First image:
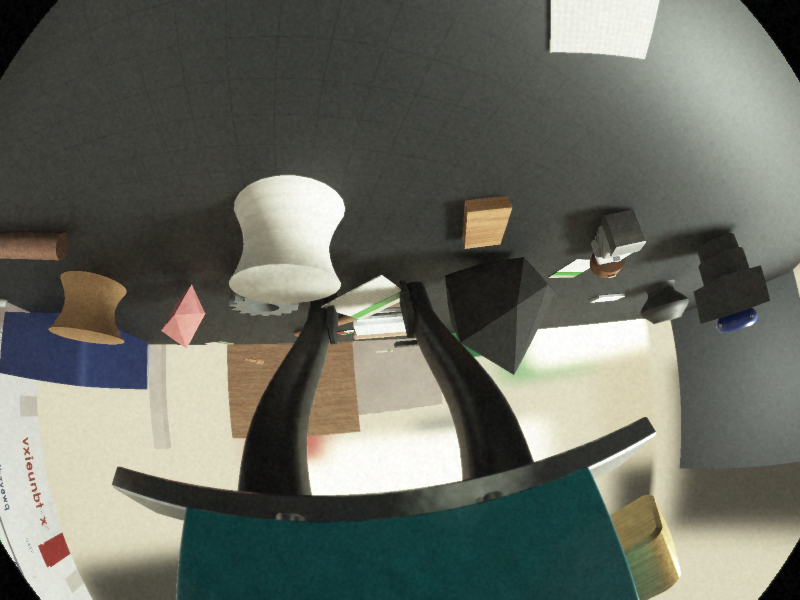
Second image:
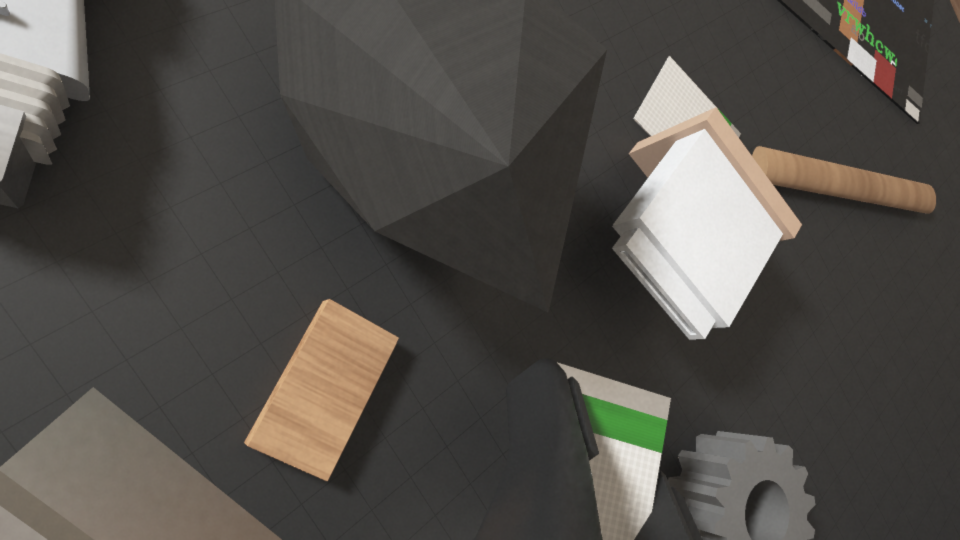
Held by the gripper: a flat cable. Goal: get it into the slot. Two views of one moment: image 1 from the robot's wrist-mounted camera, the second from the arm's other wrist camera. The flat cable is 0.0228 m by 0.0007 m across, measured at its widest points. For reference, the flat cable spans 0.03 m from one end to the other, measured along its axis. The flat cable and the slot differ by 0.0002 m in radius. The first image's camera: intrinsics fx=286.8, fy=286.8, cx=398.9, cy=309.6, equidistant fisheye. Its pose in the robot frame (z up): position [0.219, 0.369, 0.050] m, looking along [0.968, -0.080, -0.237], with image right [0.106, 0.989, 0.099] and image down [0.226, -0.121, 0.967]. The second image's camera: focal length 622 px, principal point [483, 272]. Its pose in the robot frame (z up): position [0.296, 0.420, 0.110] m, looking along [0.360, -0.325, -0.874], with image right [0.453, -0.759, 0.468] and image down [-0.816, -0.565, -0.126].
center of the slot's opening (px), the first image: [383, 313]
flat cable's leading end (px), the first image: [385, 307]
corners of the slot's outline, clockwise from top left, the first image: [359, 314], [407, 310], [407, 312], [359, 316]
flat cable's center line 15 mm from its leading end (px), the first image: [369, 300]
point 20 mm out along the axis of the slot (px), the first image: [385, 302]
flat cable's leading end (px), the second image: [613, 380]
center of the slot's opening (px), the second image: [659, 294]
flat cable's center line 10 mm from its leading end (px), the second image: [602, 436]
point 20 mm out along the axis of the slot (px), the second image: [608, 370]
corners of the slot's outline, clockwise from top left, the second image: [621, 252], [625, 251], [694, 333], [690, 334]
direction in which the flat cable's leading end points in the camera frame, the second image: [0.25, -0.92, 0.30]
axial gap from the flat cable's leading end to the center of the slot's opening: 22.1 mm
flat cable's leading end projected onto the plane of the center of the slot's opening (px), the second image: [670, 293]
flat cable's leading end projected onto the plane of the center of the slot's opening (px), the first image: [383, 319]
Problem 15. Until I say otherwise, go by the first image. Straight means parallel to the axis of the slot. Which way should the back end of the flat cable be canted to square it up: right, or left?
It should be canted right.
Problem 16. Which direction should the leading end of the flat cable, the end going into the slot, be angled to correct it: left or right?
left
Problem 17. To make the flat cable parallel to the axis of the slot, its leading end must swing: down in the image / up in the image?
down
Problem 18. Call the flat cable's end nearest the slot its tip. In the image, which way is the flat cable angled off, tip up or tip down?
Tip up
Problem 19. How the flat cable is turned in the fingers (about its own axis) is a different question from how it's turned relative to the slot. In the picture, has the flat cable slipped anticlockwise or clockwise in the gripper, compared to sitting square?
anticlockwise
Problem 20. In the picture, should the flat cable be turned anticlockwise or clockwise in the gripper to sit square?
clockwise
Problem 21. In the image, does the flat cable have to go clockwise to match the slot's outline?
Yes.
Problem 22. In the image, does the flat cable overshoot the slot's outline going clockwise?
No.
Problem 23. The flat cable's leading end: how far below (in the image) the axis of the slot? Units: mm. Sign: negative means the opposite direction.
2.9
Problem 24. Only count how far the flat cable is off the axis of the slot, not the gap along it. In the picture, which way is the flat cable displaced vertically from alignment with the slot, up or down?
Down
